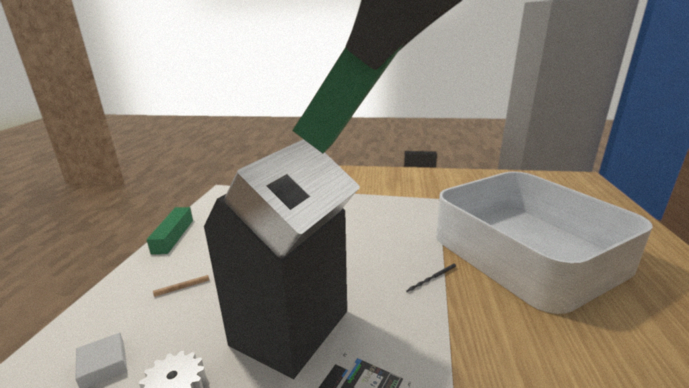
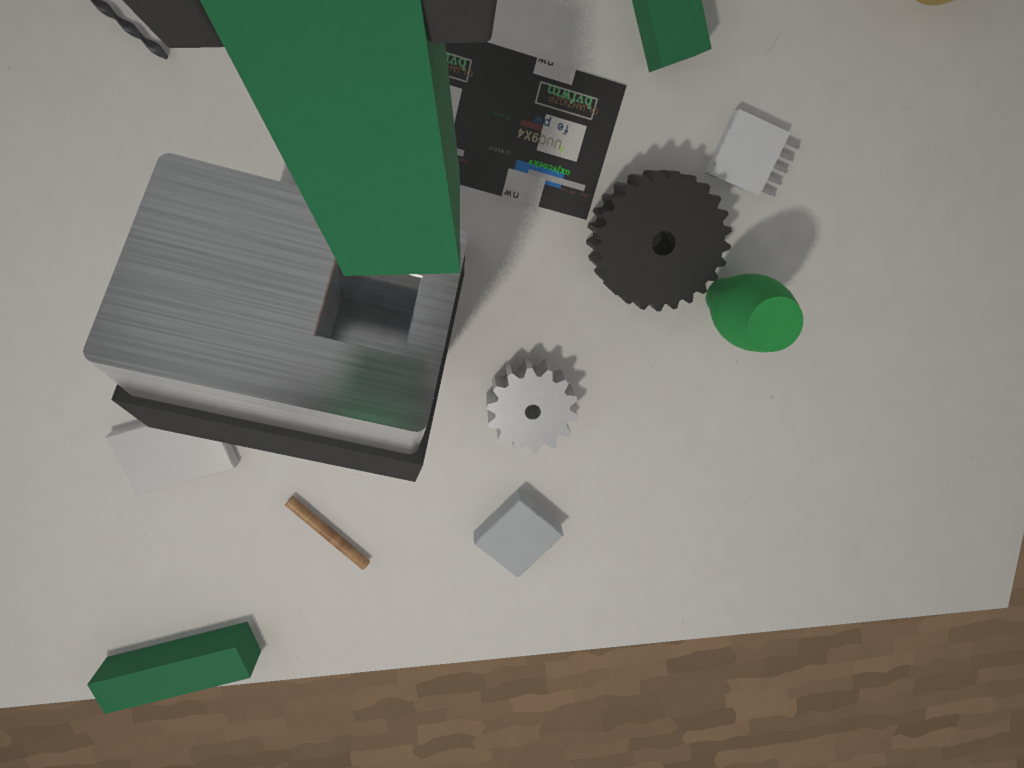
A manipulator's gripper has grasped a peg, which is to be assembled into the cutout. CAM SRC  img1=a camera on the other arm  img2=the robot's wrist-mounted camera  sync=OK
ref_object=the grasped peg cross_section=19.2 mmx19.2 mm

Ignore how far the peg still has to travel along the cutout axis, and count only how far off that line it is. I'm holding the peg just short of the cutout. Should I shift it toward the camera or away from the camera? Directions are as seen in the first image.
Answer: I should shift it away from the camera.
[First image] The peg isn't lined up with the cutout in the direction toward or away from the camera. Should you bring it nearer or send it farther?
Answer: Farther
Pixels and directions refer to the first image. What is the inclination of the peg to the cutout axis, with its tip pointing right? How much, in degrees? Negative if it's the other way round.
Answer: -1
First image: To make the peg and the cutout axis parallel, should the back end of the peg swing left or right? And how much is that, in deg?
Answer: 1 degree left
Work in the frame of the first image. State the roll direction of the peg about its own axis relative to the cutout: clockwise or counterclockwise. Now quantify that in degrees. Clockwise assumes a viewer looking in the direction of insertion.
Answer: 12 degrees counterclockwise
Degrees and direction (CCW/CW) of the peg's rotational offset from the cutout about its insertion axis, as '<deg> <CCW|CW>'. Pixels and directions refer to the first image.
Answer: 12 CCW
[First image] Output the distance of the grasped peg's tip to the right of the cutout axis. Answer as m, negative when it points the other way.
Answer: -0.0046
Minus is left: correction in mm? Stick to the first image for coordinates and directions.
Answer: 4.6 mm
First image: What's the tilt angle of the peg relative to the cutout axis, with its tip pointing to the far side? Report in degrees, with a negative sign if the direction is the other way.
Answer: -11
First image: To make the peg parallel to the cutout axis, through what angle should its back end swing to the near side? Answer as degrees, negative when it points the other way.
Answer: 11
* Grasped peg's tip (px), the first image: [313, 137]
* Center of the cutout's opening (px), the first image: [288, 191]
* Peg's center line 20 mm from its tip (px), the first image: [334, 106]
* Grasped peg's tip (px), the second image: [403, 222]
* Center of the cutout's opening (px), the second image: [369, 304]
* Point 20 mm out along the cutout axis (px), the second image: [370, 266]
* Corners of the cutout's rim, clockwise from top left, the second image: [337, 256], [421, 277], [403, 354], [315, 334]
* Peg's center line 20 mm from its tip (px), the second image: [382, 149]
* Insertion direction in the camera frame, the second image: [-0.20, 0.27, 0.94]
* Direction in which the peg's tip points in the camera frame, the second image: [0.00, 0.27, 0.96]
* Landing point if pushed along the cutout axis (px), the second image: [393, 321]
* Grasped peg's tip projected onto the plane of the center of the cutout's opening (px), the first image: [279, 191]
